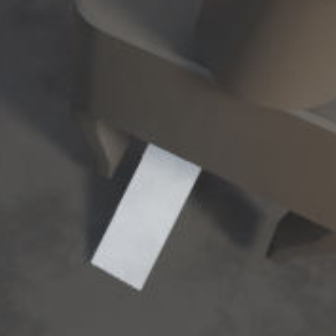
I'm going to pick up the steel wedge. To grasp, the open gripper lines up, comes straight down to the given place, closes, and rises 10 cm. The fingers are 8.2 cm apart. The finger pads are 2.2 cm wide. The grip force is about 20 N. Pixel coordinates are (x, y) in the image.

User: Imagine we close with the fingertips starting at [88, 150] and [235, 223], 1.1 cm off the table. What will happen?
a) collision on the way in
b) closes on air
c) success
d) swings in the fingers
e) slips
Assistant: c
